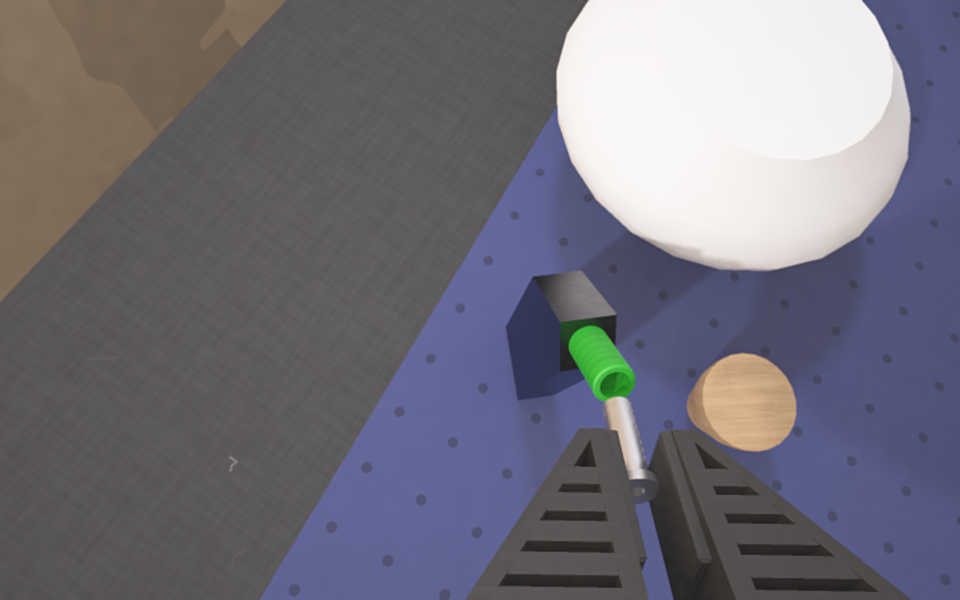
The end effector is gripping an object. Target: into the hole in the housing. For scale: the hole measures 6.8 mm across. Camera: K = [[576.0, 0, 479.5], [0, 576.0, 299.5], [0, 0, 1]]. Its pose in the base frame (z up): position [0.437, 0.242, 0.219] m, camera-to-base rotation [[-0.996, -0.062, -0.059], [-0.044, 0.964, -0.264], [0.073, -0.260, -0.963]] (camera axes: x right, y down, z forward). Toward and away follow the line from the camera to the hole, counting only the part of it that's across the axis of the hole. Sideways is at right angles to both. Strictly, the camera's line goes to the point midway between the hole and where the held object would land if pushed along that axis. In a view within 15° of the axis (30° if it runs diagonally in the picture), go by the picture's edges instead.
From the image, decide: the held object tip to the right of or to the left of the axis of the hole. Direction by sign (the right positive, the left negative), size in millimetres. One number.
-2.2

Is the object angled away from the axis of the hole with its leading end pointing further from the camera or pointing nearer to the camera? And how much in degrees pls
6° nearer

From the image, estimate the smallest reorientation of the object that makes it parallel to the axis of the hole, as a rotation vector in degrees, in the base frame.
[14, -5, 6]

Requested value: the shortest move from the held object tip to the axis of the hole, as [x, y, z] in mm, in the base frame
[0.1, -3.0, 2.5]

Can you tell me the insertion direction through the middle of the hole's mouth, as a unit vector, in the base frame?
[0.12, -0.64, -0.76]

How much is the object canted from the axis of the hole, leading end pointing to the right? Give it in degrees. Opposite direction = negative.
14

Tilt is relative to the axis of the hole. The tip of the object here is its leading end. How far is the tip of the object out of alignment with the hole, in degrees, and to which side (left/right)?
14 degrees, right

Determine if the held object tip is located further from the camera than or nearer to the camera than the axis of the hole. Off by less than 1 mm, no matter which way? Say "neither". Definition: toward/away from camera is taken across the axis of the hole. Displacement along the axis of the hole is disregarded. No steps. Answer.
further
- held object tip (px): (616, 406)
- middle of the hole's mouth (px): (615, 385)
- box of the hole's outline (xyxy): [599, 371, 630, 398]
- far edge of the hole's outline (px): (621, 395)
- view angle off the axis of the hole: 40°
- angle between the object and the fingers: 0°
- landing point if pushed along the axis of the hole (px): (612, 400)
